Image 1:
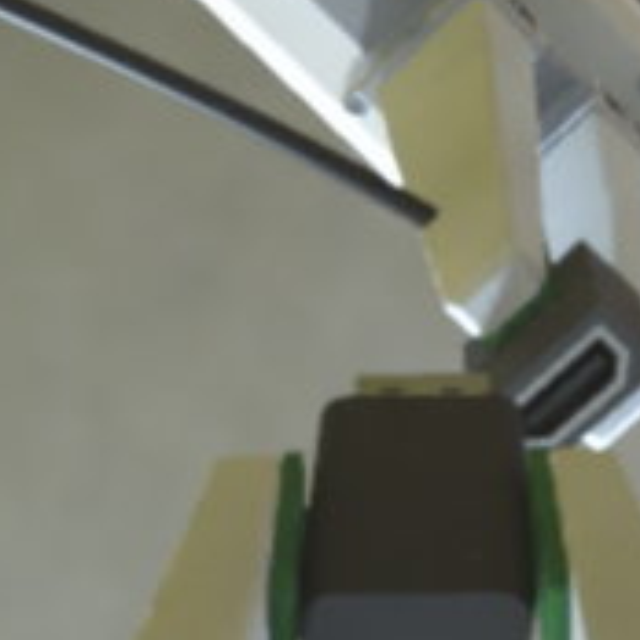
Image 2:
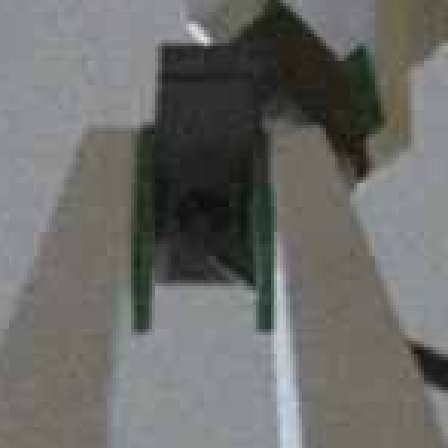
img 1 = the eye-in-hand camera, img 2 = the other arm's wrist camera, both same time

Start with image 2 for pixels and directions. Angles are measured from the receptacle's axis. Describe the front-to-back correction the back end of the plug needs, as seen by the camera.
Leaning toward the camera
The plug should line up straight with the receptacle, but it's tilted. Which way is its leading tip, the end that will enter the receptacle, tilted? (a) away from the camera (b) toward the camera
b
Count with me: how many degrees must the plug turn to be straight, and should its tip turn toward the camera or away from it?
3 degrees, away from the camera.
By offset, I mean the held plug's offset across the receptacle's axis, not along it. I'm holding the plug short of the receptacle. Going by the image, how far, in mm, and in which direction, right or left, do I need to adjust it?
13 mm, left
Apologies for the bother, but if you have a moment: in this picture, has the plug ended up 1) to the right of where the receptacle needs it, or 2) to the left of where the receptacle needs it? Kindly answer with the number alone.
1
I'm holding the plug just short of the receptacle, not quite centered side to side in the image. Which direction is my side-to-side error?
Rightward.
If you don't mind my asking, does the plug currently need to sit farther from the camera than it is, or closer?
closer
